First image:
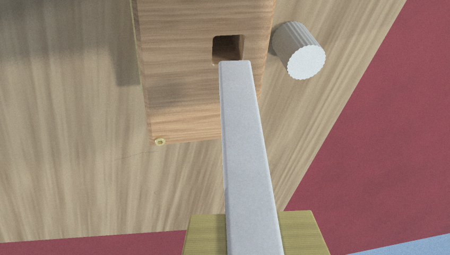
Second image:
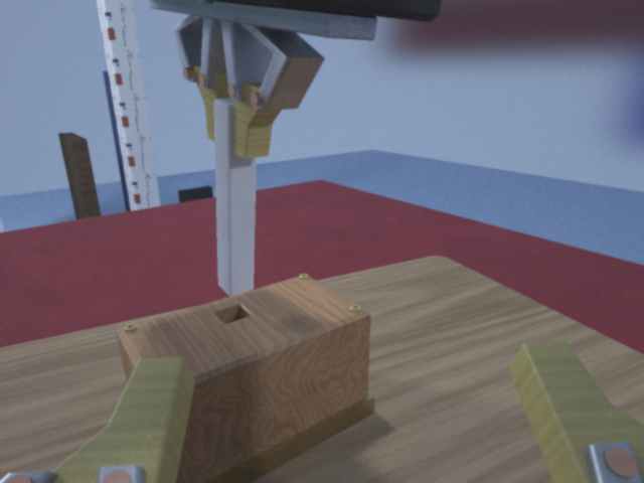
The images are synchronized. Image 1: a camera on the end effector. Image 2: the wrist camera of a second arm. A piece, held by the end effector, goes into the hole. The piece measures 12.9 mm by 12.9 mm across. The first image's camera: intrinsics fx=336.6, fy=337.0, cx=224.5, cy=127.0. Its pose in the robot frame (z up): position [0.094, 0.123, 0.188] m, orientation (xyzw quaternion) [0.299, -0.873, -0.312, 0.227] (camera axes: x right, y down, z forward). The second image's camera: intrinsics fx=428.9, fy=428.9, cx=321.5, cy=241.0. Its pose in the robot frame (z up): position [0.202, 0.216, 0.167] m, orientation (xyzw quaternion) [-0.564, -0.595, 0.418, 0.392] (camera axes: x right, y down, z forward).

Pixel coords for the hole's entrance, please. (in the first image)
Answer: (228, 50)

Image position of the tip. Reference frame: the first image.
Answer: (234, 73)

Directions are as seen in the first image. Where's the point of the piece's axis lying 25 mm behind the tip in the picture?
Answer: (238, 112)

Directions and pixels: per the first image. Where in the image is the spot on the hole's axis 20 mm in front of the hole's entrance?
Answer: (239, 77)

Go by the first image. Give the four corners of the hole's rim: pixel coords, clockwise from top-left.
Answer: (213, 36), (245, 35), (242, 63), (211, 65)

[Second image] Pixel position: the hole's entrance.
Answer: (232, 313)

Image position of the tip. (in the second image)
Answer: (235, 287)

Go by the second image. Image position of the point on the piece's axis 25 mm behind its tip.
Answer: (235, 242)

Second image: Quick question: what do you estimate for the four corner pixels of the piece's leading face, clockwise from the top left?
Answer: (219, 285), (240, 278), (252, 289), (231, 297)

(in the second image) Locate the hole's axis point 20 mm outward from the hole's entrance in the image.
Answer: (229, 276)

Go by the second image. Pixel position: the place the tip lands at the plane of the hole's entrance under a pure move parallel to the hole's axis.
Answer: (237, 311)

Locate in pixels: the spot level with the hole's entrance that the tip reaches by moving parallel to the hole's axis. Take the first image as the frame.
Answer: (227, 56)

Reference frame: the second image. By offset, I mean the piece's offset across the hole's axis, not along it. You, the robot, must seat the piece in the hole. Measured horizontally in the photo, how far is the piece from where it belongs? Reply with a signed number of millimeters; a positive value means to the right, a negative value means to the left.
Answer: +2.6 mm

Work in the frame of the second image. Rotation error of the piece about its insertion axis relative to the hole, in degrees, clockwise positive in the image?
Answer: -4

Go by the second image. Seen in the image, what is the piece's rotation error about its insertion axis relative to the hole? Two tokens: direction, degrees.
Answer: anticlockwise 4

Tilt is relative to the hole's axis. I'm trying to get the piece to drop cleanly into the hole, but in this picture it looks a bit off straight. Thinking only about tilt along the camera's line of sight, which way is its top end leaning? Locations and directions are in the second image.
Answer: Toward the camera

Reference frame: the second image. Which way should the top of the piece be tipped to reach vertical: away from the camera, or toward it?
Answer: away

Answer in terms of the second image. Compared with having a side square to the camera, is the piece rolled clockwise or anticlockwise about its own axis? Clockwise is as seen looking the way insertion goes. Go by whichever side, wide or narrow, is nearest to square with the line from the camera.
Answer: anticlockwise

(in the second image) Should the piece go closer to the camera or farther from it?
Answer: Closer

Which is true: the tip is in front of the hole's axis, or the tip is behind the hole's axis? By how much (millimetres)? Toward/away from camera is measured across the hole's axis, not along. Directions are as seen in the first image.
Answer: 2.5 mm behind

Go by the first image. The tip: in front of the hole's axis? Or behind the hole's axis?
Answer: behind
